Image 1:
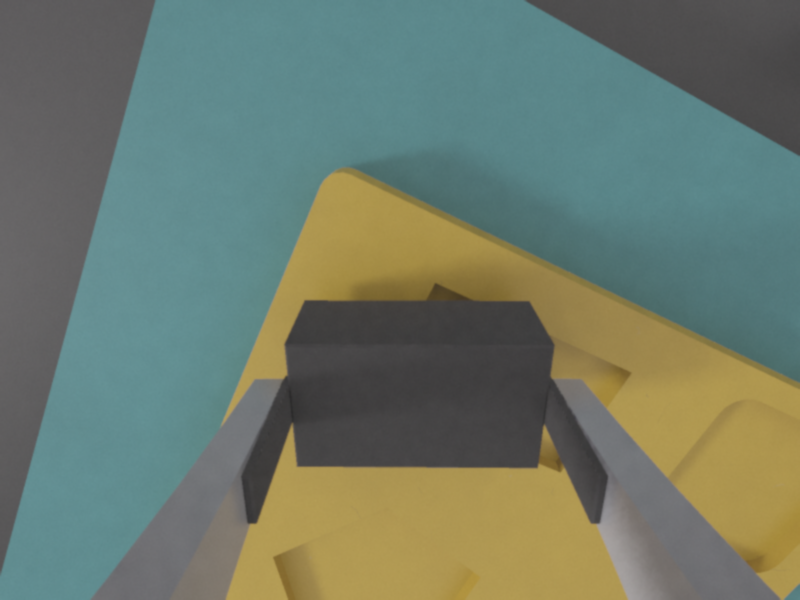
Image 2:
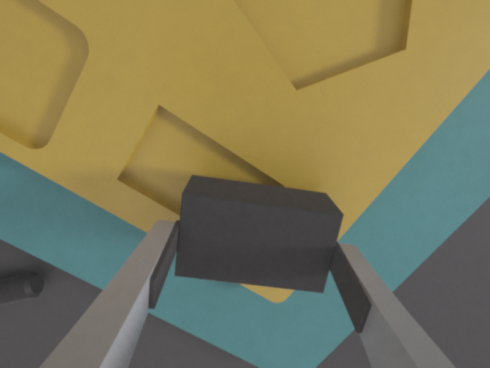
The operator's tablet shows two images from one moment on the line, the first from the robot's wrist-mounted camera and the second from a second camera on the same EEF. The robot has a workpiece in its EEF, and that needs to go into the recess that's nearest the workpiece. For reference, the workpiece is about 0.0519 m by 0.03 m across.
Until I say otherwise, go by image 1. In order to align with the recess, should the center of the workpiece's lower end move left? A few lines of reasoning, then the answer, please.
Leading end at [415, 356], recess at [502, 384]
Gap along the axis ≈ 4.6 mm
Pushed straight in, it lands at [415, 348]
Its miss has a component of 76.4 px left
Scale that way ≈ 3.92 px/mm
Offset = 76.4 / 3.92 = 19.5 mm
So: No
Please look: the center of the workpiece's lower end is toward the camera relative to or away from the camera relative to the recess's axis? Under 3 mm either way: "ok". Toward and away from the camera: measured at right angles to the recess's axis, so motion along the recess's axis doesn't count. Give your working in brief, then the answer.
Image 1: leading end at [415, 356], recess at [502, 384]
Image 2: leading end at [253, 219], recess at [201, 182]
Let g be the gap along the axis, d the offset away from image 1's camera, and s the offset to the right in image 1
s ≈ -19.5 mm
In image 1 it looks -13.1 mm out along the axis: 0.53 g + 0.84 d + 0.12 s = -13.1
In image 2 it looks 6.0 mm out along the axis: 0.37 g - 0.82 d + 0.44 s = 6.0
Solving: g = 4.6 mm, d = -15.7 mm
So: Toward
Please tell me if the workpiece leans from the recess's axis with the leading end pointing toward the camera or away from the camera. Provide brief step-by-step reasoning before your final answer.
If it were straight, the workpiece would be seen about 27° from end-on
It's seen about 30° from end-on
Its tail end leans 30 - 27 = 3° away from the camera, so its leading end points toward the camera
So: Toward
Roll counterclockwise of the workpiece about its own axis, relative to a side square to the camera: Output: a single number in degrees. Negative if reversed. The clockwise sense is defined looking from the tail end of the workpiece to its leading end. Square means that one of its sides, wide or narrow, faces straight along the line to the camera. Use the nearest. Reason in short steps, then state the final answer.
Across its leading end, its midline runs from [311, 355] to [520, 356]
Square to the camera, that would run from [311, 360] to [521, 352]
So it's rolled about 3° clockwise
So: -3
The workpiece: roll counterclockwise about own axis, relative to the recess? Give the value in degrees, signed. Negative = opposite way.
+25
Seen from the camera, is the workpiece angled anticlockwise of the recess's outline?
Yes
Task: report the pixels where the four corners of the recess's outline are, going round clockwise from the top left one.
[435, 282], [632, 372], [560, 472], [375, 396]
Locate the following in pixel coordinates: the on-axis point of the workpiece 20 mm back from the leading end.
[417, 404]
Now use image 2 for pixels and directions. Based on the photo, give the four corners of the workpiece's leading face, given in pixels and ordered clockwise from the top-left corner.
[193, 175], [324, 193], [308, 258], [186, 243]
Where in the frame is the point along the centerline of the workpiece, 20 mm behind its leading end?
[256, 243]
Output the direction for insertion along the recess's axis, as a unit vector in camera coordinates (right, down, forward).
[0.00, -0.34, 0.94]
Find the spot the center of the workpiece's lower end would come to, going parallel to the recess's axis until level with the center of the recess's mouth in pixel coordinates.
[253, 214]
